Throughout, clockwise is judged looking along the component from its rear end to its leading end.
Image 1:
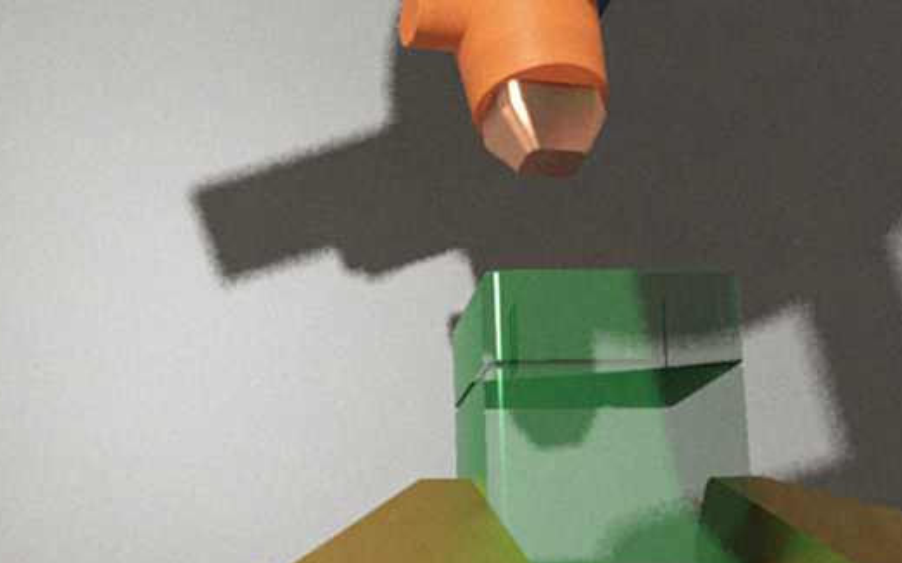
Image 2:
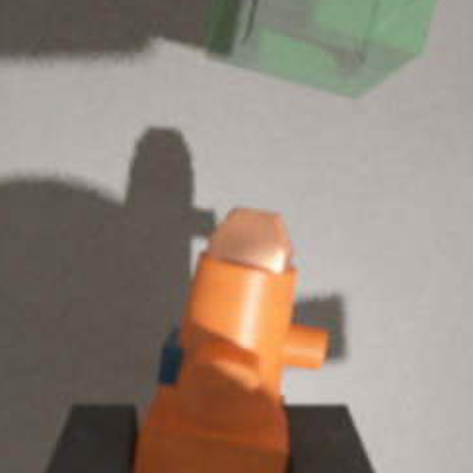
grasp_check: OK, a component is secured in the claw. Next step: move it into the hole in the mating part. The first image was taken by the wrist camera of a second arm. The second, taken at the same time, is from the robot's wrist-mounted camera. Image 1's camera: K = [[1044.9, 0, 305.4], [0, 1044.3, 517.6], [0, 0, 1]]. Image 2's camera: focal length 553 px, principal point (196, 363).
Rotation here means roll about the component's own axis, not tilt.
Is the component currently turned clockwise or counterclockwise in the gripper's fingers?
Counterclockwise
